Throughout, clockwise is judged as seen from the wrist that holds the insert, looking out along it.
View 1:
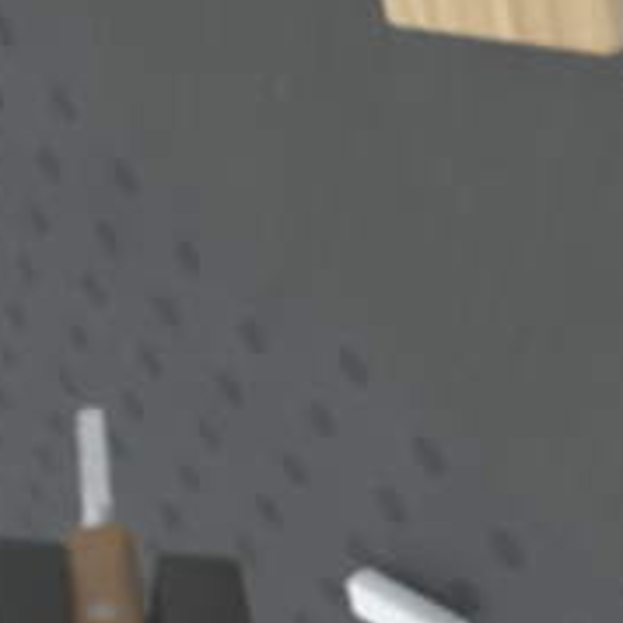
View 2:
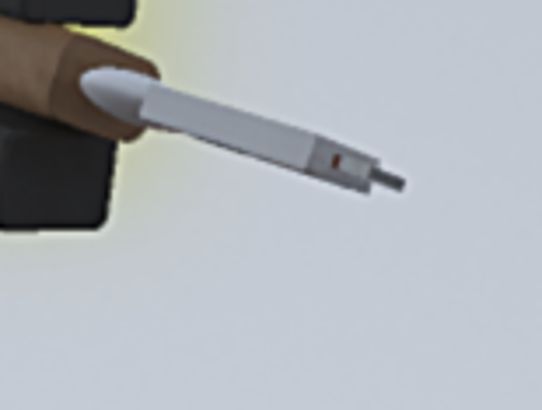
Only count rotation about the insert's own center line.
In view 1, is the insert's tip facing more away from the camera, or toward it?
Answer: away
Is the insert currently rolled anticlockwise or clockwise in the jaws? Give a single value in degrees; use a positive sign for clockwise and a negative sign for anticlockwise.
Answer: -15
